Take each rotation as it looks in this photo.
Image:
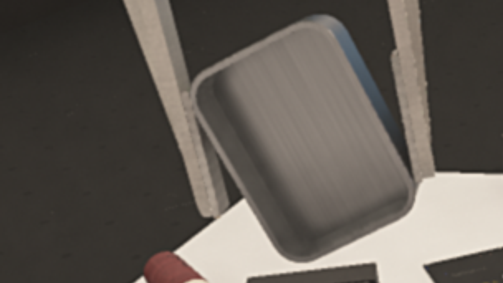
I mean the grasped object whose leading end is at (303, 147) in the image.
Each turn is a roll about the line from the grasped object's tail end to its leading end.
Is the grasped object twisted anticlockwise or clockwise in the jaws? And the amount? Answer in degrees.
Anticlockwise, 17°
